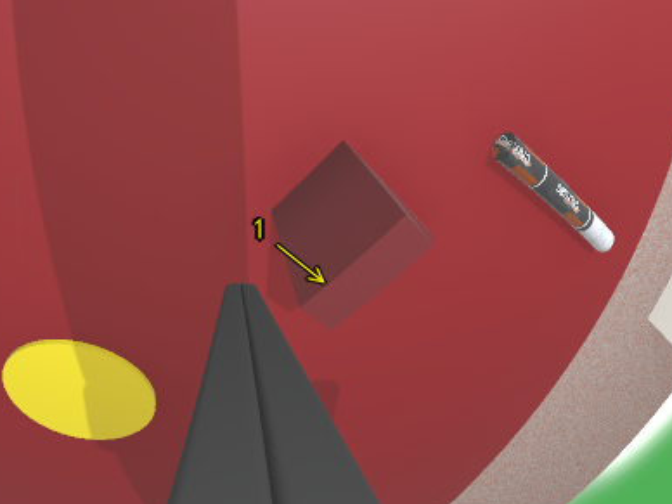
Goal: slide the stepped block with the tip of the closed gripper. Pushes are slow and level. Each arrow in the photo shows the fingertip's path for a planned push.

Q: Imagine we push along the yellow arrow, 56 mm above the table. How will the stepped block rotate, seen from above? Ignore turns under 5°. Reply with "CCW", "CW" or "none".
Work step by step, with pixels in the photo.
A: The push goes from (277, 245) to (323, 281).
In the photo, it goes mostly right.
The center of mass is at (351, 229). Projected to the push's height, it's at (374, 270).
The push's line passes below the center of mass.
Pushing right, below the center of mass, turns it counterclockwise.
Answer: CCW
